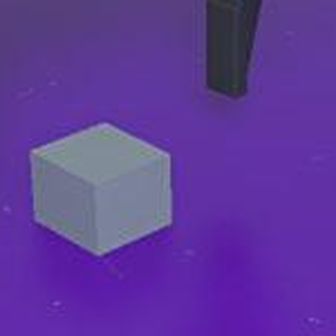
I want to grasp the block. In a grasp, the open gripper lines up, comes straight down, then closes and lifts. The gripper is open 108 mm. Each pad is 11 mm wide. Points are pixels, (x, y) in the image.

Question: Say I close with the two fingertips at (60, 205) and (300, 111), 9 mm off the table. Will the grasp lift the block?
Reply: No.
